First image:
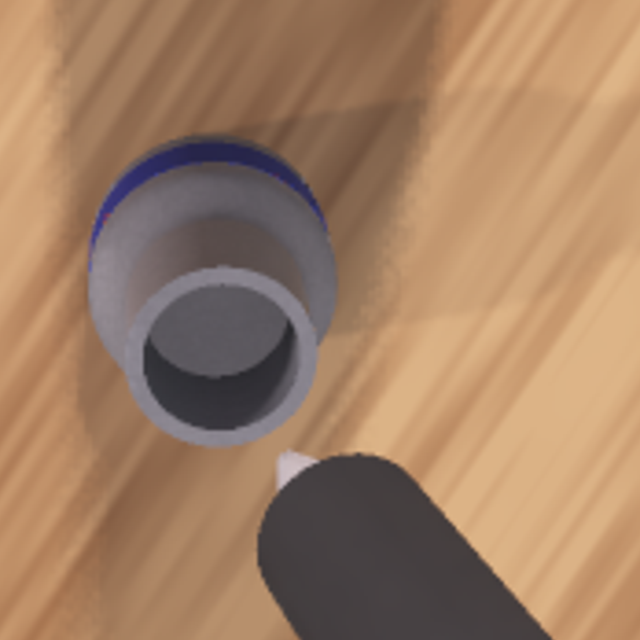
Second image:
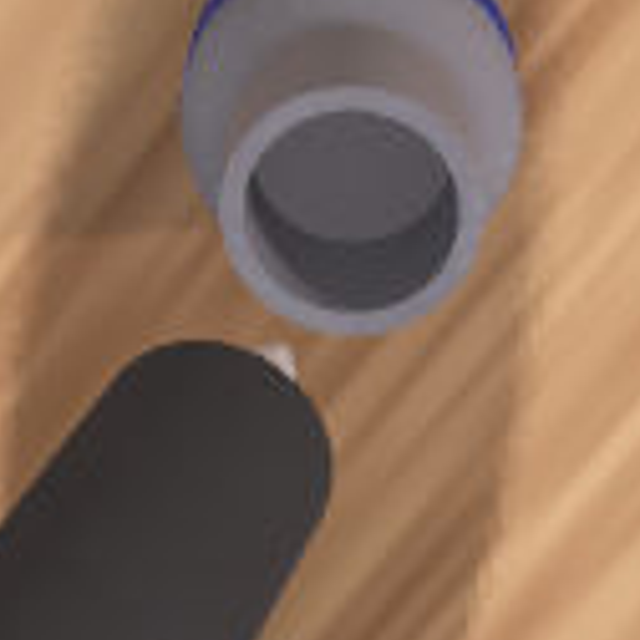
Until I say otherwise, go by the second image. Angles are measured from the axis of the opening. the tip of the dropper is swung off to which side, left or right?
right
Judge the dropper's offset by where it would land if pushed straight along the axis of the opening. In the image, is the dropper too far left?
Yes
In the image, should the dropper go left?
No
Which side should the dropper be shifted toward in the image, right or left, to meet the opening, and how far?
Right, 4.7 mm
